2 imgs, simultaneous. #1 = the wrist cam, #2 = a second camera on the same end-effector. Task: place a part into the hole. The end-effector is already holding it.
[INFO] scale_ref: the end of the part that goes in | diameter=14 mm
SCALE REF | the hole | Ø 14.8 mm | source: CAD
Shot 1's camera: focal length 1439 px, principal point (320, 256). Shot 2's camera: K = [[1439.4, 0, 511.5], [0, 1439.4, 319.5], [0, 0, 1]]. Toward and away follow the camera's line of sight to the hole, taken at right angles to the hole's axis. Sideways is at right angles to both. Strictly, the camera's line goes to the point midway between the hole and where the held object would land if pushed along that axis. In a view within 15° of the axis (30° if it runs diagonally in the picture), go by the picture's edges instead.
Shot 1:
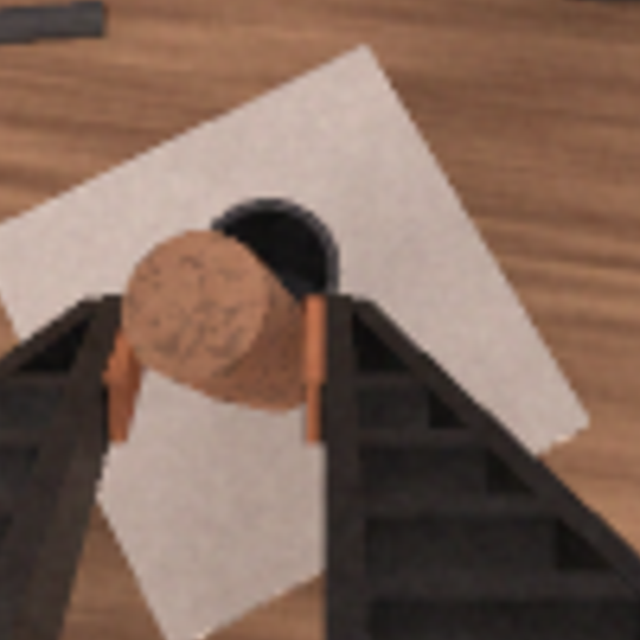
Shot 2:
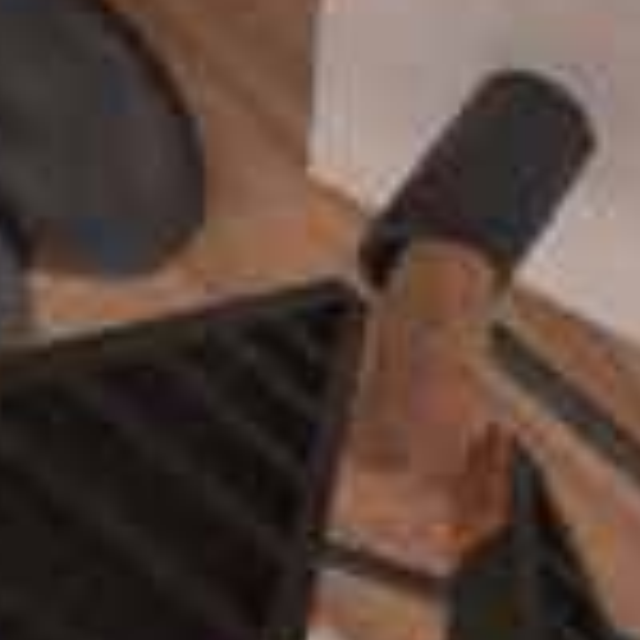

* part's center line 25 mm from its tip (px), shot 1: (199, 309)
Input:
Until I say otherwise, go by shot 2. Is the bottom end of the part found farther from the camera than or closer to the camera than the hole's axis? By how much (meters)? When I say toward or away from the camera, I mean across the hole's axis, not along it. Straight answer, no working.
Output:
closer, 0.0130 m
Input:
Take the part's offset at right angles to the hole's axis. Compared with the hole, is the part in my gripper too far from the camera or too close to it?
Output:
It's too close to the camera.
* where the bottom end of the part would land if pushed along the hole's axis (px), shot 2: (469, 238)
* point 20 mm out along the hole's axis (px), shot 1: (260, 214)
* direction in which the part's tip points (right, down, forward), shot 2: [0.23, -0.86, 0.46]
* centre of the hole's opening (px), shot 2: (420, 283)
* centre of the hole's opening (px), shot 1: (267, 267)
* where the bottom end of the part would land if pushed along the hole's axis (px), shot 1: (280, 374)
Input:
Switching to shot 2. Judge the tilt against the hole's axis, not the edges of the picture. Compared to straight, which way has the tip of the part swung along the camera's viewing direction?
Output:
Toward the camera
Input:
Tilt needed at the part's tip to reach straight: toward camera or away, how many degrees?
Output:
Away, 5°
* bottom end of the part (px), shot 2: (448, 268)
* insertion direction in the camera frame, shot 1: [0.00, 0.29, 0.96]
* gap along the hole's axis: 0.0050 m
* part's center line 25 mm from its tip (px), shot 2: (386, 477)
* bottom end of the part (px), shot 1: (279, 365)
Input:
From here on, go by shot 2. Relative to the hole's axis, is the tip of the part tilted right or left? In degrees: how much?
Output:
left, 16°
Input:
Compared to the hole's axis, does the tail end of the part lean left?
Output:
no
